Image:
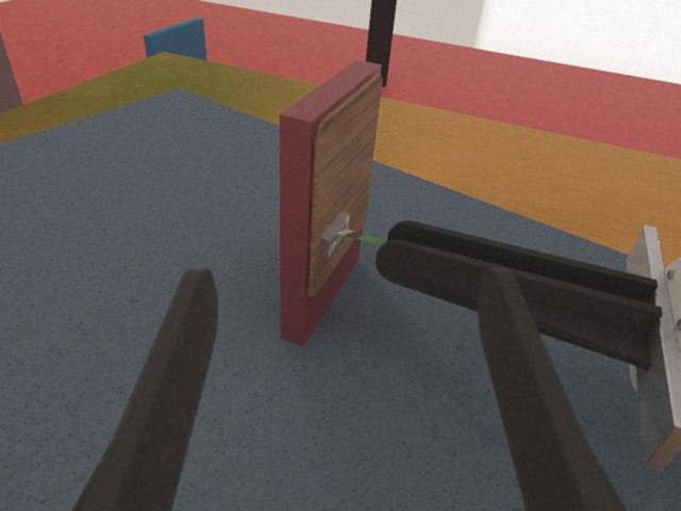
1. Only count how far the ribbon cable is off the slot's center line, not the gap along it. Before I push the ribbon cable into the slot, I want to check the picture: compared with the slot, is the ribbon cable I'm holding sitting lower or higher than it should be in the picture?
higher

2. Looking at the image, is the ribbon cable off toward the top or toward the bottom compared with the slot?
It's off toward the top of the image.
